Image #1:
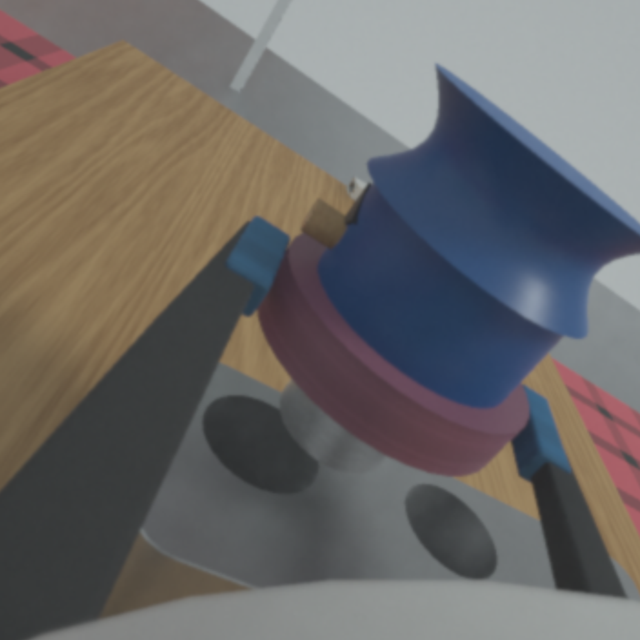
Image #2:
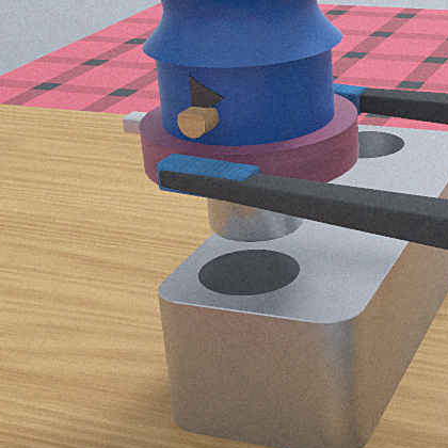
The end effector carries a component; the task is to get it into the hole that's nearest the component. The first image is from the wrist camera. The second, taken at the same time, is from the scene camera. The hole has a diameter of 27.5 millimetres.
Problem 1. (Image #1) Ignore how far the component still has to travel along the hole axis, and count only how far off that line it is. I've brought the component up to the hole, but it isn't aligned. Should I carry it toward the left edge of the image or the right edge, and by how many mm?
The left edge, 9.7 mm
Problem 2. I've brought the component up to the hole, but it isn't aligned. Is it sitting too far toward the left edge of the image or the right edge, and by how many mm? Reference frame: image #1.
The right edge, 9.7 mm
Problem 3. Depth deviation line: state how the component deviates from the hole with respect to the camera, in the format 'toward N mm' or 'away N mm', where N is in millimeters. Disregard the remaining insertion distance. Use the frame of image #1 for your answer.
away 5.2 mm
